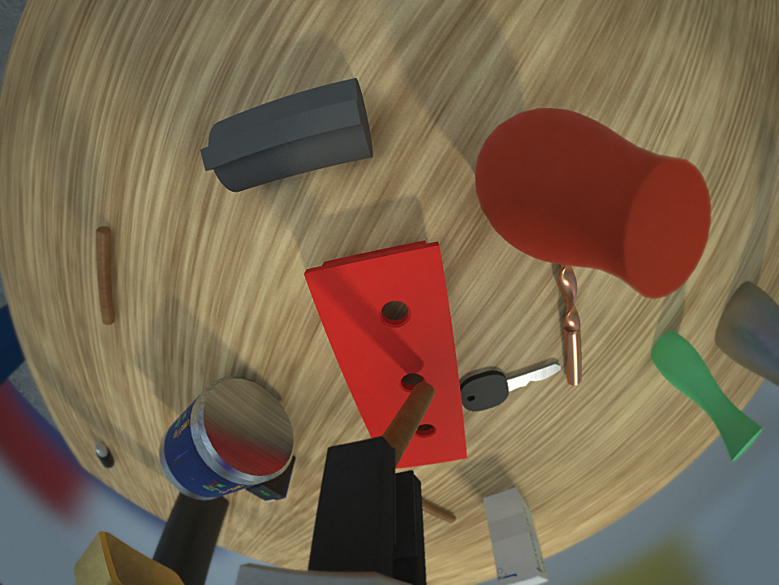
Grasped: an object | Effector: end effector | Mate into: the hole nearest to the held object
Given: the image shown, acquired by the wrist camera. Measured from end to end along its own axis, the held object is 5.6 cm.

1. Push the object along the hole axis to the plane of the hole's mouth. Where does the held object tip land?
(423, 379)

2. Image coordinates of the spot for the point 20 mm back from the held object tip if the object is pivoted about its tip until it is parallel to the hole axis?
(429, 433)

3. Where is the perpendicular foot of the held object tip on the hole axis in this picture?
(413, 394)

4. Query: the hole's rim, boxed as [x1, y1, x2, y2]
[400, 374, 424, 391]

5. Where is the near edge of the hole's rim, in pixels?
(411, 374)

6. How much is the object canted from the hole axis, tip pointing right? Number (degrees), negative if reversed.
20

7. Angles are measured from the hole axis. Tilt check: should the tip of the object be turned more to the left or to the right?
left

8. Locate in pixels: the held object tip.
(424, 390)

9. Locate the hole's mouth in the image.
(412, 383)

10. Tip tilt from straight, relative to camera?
16° away from the camera.

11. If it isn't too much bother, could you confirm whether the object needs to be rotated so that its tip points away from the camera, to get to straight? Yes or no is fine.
No

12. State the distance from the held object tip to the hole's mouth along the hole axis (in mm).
6.4 mm

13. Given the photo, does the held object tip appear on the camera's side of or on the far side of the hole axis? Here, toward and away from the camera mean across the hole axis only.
camera's side

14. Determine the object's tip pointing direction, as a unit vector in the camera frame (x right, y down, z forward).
[0.37, -0.19, 0.91]

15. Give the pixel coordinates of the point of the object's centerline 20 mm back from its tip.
(407, 421)

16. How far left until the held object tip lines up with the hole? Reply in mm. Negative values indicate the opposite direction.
4.4
